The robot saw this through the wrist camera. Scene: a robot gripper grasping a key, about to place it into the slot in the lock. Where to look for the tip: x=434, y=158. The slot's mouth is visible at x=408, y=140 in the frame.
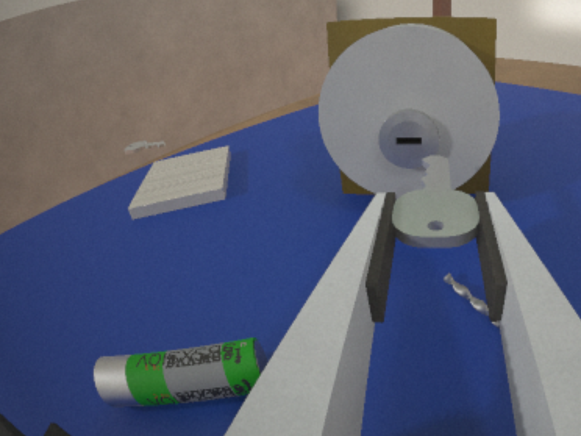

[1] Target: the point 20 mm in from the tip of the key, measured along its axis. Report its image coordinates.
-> x=435, y=187

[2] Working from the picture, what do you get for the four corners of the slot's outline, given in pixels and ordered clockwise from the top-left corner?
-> x=395, y=137, x=421, y=137, x=421, y=144, x=396, y=144

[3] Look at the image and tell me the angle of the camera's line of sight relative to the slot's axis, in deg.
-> 21°

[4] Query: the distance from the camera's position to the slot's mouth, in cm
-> 12.4 cm

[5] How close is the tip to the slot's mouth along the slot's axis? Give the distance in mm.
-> 7.8 mm

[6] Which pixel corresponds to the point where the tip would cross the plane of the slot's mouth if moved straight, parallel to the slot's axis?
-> x=434, y=149

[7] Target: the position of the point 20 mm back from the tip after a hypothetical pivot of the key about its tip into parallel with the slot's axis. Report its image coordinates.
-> x=435, y=186

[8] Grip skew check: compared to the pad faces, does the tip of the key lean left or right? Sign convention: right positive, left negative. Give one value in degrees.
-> 0

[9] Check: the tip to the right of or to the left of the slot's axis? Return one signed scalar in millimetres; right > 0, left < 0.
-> 9.5

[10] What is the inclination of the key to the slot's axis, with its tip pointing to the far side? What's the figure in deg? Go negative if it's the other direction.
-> -1

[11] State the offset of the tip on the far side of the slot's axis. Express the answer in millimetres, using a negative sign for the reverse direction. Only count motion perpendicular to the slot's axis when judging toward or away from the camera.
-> 2.3

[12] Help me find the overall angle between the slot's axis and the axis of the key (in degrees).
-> 1°
